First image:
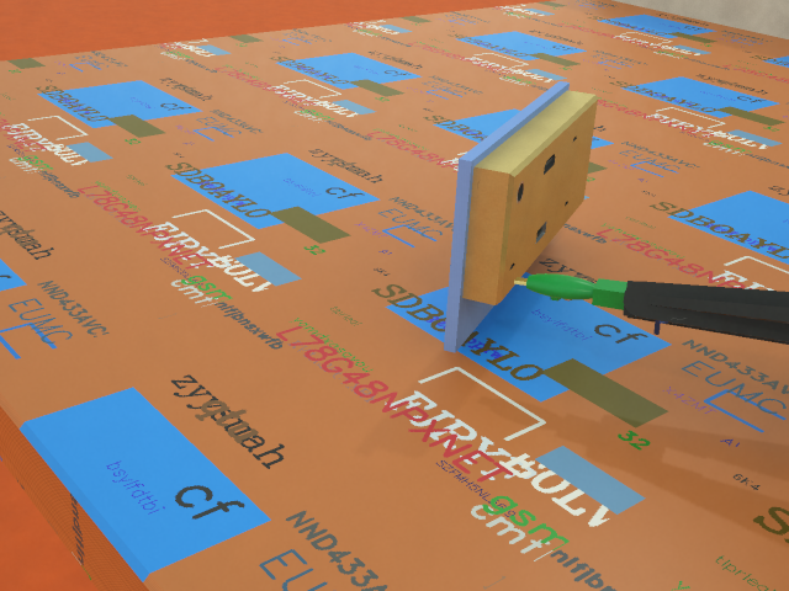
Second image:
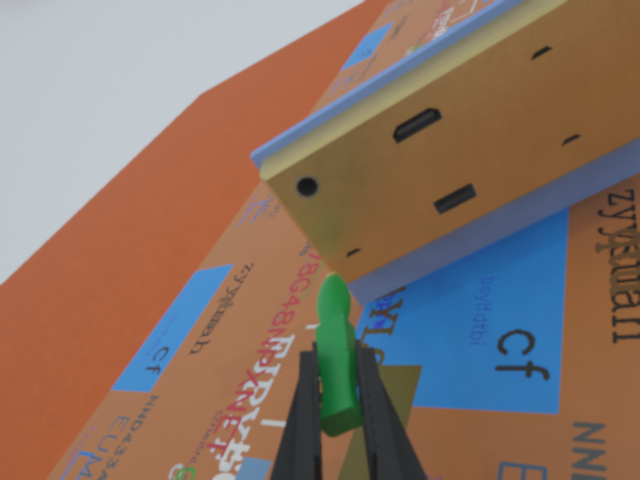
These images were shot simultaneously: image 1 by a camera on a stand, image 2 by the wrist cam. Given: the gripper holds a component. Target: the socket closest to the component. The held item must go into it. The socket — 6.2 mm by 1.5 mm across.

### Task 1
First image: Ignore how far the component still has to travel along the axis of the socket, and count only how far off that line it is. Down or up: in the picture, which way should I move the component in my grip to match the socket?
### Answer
up

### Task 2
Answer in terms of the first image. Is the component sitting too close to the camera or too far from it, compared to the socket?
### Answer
Too close

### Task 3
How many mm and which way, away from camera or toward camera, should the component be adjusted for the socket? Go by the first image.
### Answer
7.7 mm away from the camera.

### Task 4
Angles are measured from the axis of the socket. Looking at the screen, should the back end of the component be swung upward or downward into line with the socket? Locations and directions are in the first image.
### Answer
downward

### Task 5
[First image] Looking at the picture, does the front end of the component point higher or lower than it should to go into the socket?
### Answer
lower
